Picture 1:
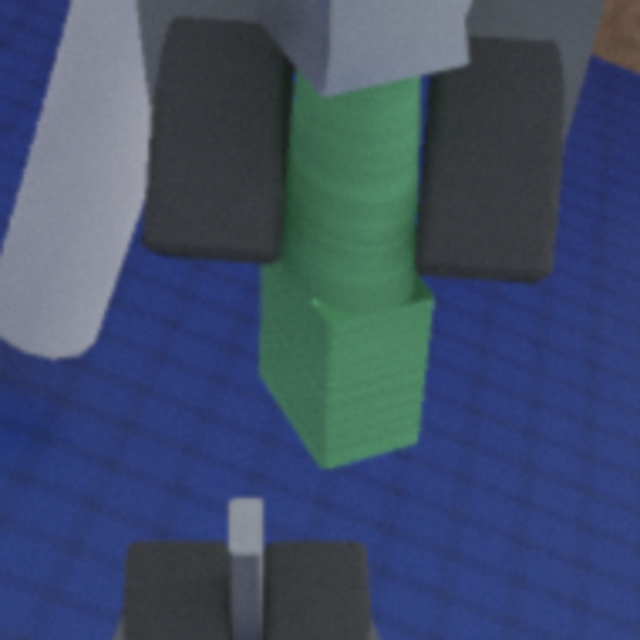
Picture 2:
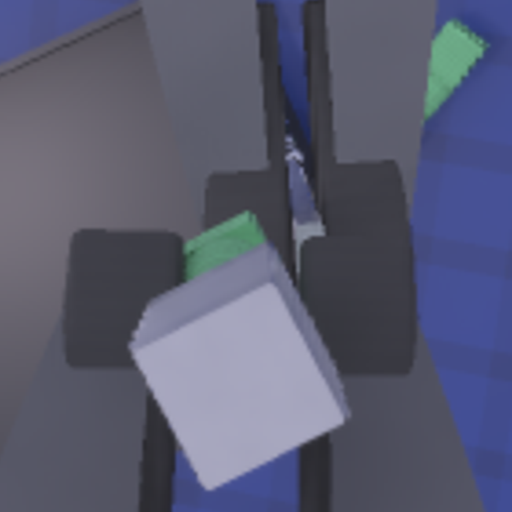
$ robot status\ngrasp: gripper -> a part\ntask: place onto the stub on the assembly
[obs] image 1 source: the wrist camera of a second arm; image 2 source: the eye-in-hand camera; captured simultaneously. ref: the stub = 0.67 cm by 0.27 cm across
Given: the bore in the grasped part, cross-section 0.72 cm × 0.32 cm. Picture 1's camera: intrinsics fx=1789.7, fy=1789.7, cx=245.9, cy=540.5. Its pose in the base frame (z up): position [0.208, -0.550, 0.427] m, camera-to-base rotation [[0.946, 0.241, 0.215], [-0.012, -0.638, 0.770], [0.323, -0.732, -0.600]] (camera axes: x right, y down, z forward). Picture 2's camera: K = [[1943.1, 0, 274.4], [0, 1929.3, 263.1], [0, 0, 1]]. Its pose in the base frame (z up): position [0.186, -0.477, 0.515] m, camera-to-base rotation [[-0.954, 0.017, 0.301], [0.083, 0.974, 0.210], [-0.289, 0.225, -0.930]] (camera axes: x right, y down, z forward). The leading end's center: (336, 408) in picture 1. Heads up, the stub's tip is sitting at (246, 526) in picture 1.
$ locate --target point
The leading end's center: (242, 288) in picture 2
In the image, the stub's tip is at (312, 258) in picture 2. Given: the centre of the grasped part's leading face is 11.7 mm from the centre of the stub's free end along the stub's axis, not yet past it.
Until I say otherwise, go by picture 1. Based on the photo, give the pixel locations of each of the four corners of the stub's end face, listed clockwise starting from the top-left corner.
(229, 498), (263, 498), (263, 554), (229, 554)
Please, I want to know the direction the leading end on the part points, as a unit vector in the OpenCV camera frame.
[-0.01, 0.69, 0.72]
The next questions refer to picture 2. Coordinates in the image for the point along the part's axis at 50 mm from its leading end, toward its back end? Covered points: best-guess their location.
(240, 371)
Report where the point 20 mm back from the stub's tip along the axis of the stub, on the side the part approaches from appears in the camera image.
(323, 294)
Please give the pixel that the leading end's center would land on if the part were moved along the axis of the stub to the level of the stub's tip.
(240, 267)
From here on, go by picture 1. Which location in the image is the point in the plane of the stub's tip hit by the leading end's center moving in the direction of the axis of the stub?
(331, 522)
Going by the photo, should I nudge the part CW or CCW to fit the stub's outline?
Nudge it 23° CW.
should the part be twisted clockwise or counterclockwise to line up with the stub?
clockwise
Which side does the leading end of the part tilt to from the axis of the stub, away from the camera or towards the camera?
away
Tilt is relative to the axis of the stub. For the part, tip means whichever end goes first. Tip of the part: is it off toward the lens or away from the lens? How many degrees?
Away from the lens, 4°
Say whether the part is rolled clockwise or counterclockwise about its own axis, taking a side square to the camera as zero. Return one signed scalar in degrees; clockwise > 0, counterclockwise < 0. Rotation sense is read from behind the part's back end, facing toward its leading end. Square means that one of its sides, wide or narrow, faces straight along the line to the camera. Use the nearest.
-27
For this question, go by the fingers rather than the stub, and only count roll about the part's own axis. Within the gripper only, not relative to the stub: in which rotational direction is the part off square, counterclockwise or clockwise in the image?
Counterclockwise
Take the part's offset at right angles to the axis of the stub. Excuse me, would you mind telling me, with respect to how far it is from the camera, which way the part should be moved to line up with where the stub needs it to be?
Nearer the camera
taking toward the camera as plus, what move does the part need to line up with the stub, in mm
+0.6 mm
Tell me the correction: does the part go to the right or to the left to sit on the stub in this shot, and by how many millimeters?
To the left, 6.9 millimeters
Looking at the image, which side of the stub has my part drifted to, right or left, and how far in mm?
Right, 6.9 mm
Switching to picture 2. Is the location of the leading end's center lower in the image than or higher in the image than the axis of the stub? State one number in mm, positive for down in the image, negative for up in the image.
0.9
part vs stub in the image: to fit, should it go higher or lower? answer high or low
high
